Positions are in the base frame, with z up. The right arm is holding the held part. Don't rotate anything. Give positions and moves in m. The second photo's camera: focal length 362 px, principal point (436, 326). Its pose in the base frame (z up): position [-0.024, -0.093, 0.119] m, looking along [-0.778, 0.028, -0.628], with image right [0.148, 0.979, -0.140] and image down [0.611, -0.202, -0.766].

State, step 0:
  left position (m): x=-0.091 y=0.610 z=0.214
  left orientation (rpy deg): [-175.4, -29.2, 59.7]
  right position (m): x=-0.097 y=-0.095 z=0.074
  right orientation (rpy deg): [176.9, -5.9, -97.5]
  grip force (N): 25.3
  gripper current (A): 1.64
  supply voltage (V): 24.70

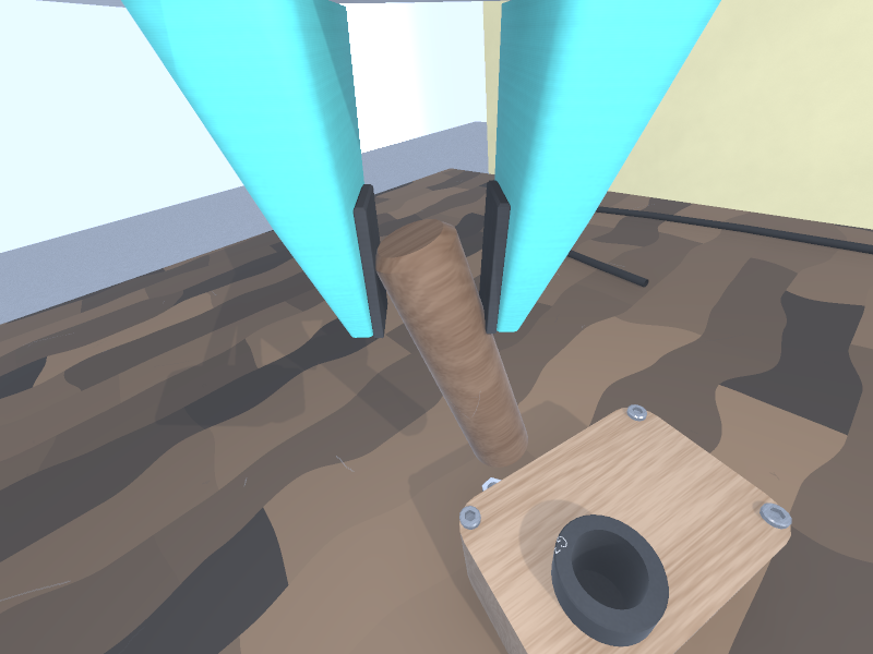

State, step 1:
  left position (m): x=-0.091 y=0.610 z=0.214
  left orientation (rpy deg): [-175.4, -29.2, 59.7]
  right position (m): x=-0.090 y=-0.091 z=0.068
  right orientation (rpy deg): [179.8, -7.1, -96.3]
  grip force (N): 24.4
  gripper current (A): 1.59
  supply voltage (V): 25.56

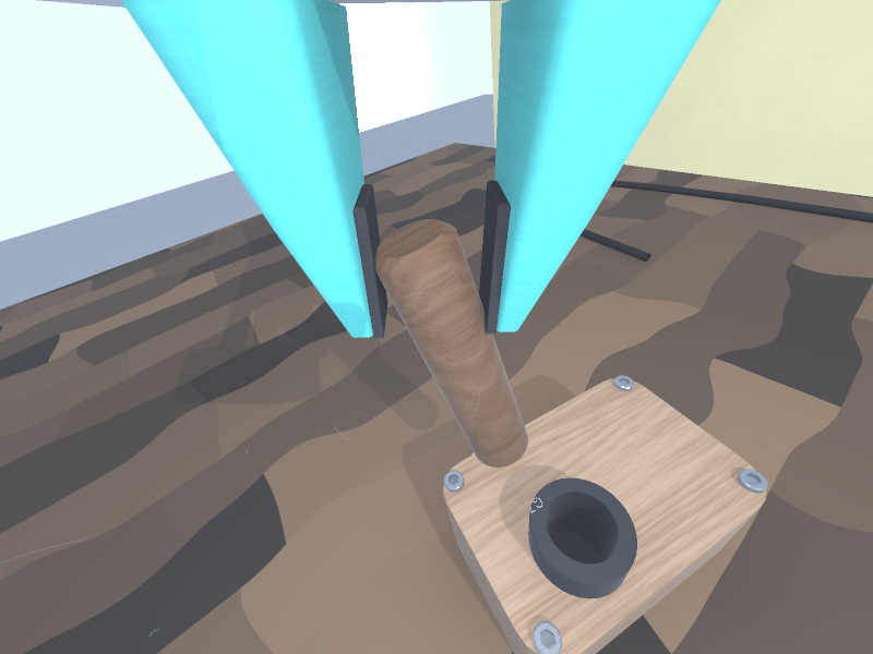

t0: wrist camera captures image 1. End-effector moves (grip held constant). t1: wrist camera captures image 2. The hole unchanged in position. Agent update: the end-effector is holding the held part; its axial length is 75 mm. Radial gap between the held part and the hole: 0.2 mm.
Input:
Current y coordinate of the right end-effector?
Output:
-0.091 m

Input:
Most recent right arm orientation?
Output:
[179.8, -7.1, -96.3]

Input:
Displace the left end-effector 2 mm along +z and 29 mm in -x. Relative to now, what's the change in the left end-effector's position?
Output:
x=-0.029 y=0.000 z=0.002
